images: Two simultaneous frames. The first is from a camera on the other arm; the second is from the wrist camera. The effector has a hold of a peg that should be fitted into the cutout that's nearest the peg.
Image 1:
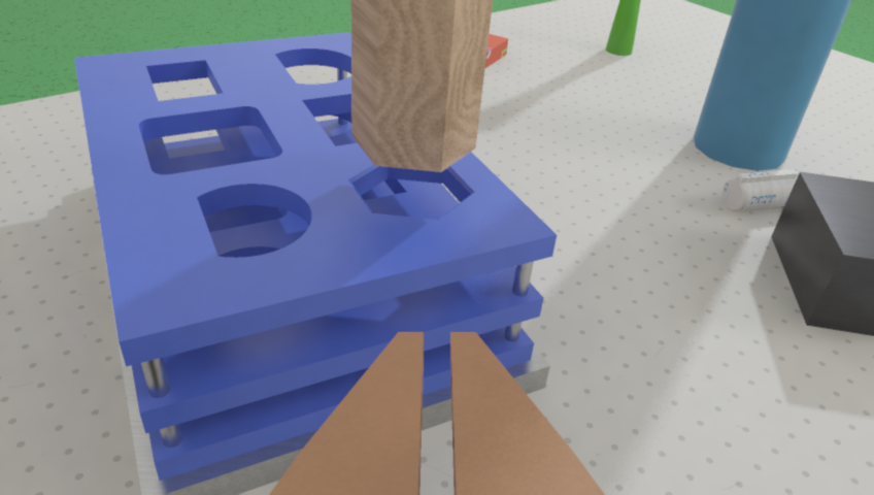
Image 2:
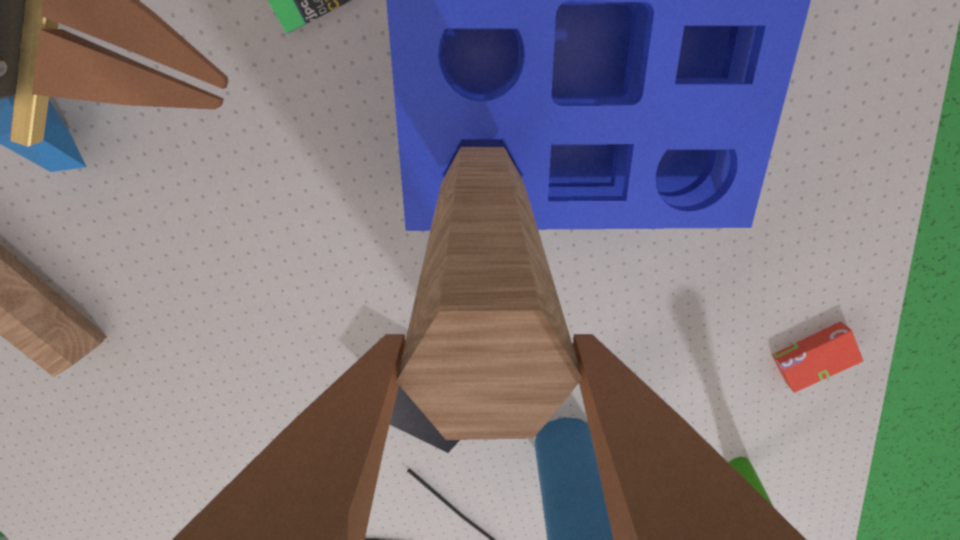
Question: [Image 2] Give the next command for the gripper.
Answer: It's lined up and straight, so push it straight in.

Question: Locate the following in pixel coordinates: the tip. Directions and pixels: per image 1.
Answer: (413, 142)

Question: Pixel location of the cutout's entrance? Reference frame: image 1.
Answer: (411, 185)

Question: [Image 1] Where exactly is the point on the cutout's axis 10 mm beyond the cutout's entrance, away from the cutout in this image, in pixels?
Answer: (412, 158)

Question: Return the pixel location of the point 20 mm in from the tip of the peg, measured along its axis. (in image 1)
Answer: (417, 79)

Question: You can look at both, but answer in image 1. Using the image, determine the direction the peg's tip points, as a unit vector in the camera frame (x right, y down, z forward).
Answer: [-0.07, 0.80, 0.59]

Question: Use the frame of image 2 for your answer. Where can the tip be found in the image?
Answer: (482, 183)

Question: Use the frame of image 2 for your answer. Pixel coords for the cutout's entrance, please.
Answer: (482, 174)

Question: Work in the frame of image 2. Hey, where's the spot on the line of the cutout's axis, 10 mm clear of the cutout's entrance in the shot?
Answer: (482, 179)

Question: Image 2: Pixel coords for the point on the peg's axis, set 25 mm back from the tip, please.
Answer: (483, 200)

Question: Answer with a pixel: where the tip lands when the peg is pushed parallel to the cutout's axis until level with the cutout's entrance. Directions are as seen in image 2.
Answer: (482, 174)

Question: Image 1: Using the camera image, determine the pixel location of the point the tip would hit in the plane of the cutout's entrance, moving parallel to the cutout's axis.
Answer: (411, 186)
